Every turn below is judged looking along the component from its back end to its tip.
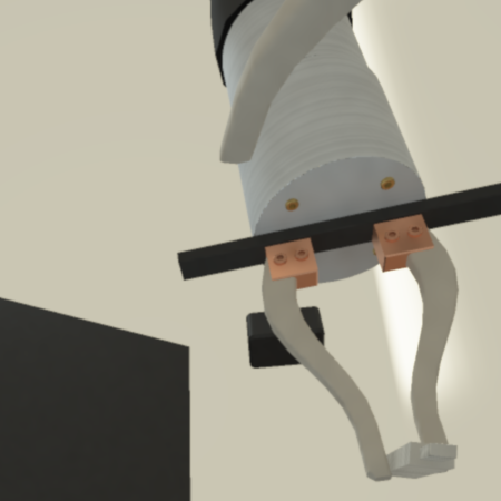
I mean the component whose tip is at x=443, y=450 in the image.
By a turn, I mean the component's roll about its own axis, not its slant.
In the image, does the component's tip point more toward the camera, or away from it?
Toward

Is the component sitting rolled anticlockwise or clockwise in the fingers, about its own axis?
Anticlockwise
